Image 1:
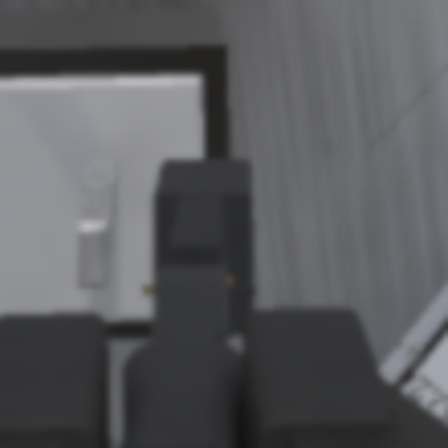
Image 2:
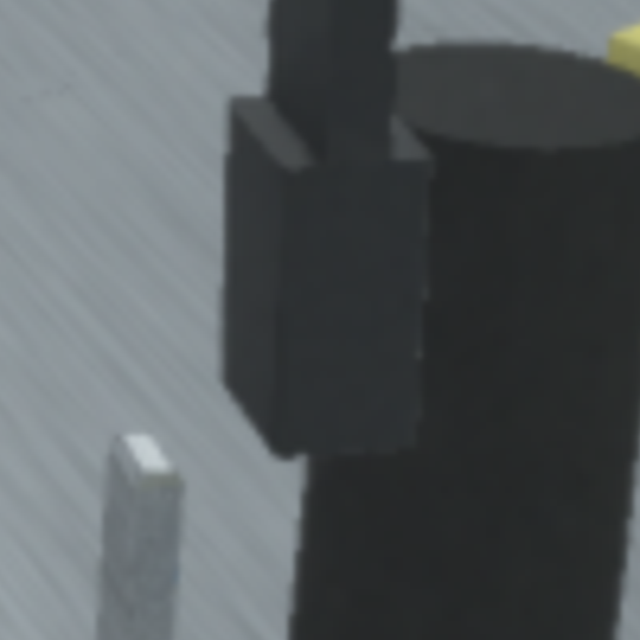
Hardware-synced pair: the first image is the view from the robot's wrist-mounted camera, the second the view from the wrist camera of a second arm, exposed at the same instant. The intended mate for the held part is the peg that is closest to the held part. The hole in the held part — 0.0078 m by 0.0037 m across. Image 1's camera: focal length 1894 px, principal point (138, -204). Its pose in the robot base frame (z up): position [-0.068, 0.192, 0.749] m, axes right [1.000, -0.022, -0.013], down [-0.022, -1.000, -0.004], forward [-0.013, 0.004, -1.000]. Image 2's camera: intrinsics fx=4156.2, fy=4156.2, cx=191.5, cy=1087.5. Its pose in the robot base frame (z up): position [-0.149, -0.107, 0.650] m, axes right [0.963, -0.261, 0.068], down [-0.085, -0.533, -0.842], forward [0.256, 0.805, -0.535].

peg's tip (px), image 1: (92, 257)
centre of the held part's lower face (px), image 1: (207, 222)
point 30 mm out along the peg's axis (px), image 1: (80, 332)
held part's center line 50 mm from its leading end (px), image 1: (194, 342)
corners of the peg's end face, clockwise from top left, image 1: (79, 226), (104, 226), (106, 288), (80, 289)
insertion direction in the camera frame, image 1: [0.01, 0.00, 1.00]
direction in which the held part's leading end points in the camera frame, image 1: [0.06, 0.02, 1.00]
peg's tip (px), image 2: (147, 452)
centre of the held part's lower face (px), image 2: (316, 415)
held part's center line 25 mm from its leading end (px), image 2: (330, 58)
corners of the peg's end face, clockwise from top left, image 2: (113, 432), (154, 430), (181, 473), (139, 475)
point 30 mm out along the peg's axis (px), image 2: (176, 14)
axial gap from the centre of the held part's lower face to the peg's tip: 0.5 mm
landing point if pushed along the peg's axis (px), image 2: (316, 421)
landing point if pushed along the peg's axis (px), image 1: (207, 221)

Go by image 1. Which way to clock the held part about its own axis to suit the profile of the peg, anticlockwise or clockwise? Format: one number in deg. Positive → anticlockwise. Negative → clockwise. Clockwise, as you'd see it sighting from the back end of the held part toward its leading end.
0

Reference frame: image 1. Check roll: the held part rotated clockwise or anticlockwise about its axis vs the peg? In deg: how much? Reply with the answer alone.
0°

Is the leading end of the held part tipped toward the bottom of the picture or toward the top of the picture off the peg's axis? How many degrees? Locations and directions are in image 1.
down, 1°

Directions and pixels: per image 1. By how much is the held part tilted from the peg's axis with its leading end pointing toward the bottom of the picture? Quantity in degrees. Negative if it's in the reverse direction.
+1

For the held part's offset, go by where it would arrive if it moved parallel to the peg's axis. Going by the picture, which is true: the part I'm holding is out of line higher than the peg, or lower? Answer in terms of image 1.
higher

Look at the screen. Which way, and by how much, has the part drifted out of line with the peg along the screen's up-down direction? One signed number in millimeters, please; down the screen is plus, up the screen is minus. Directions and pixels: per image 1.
-4.0 mm

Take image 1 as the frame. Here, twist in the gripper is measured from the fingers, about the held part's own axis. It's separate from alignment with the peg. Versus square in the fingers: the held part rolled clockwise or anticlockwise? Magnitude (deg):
0°

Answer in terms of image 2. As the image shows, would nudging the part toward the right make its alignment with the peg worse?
Yes

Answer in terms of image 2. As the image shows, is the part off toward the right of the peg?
Yes
